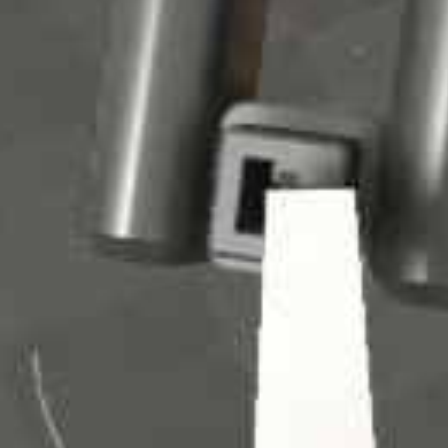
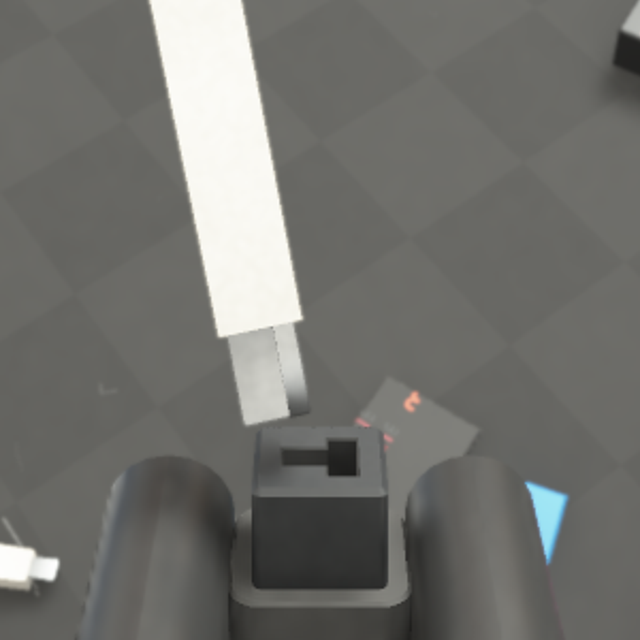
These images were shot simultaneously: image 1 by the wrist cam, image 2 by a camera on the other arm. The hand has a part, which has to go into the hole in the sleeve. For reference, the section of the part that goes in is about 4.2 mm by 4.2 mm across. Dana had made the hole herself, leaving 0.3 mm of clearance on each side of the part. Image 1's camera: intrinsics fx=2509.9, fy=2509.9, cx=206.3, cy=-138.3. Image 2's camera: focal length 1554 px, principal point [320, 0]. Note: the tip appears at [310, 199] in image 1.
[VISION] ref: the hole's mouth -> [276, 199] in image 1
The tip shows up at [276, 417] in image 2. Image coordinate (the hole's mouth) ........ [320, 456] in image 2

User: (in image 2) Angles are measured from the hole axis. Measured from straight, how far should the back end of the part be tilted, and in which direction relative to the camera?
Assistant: 21°, toward the camera
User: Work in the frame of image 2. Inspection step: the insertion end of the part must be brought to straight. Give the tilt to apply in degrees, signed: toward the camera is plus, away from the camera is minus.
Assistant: -21°
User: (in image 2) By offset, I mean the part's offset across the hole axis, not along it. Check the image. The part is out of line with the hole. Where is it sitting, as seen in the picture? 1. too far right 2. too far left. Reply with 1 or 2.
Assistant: 2
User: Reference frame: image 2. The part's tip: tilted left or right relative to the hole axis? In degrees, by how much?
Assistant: Right, 11 deg
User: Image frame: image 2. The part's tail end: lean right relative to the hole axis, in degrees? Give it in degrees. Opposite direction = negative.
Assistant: -11
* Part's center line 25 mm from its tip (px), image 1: [313, 400]
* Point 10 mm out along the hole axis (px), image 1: [247, 209]
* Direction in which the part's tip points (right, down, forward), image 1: [0.03, -0.30, 0.95]
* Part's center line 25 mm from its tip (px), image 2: [200, 33]
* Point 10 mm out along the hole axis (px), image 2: [320, 309]
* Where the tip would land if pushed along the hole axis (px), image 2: [277, 460]
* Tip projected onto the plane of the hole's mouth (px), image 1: [318, 196]
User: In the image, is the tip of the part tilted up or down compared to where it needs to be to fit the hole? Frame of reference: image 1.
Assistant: up
